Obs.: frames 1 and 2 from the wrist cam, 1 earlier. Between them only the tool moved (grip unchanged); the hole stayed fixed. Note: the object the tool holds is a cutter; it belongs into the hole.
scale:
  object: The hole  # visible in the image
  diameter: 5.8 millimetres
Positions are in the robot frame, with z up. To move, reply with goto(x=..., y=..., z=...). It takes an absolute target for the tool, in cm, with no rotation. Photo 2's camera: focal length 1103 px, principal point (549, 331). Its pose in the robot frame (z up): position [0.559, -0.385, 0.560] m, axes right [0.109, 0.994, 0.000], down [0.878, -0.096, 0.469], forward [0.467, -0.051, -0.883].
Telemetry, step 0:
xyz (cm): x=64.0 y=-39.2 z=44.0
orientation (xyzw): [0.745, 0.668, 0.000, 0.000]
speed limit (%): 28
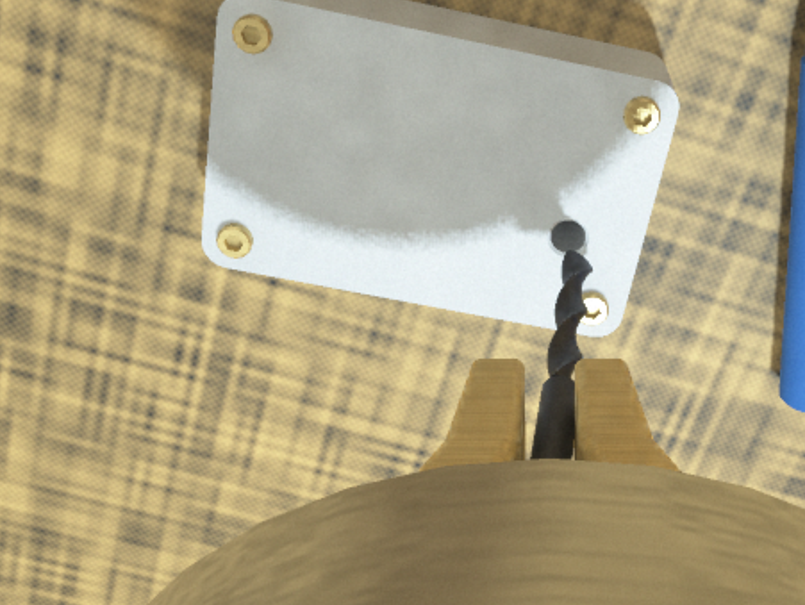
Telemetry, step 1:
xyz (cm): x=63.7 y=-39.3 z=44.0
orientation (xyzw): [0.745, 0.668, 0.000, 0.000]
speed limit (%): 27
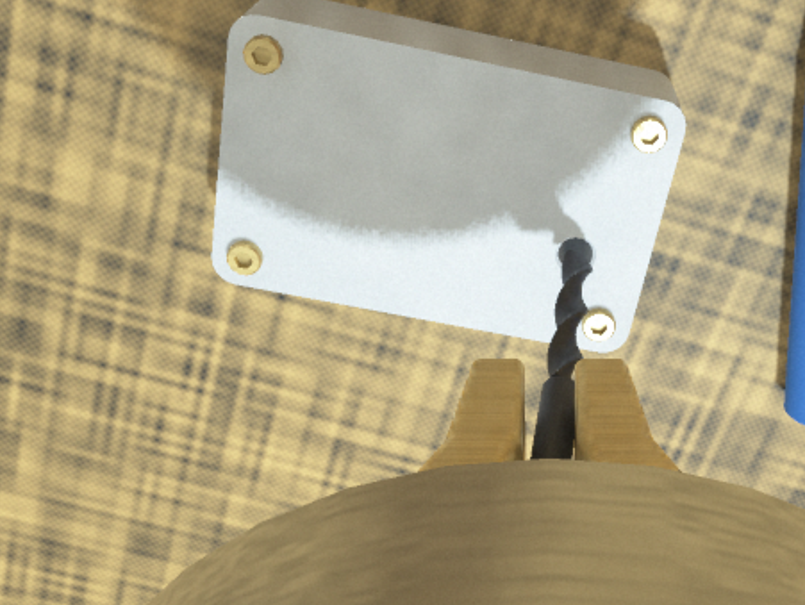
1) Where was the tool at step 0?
x=64.0 y=-39.2 z=44.0
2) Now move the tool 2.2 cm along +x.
goto(x=65.9, y=-39.3, z=44.0)
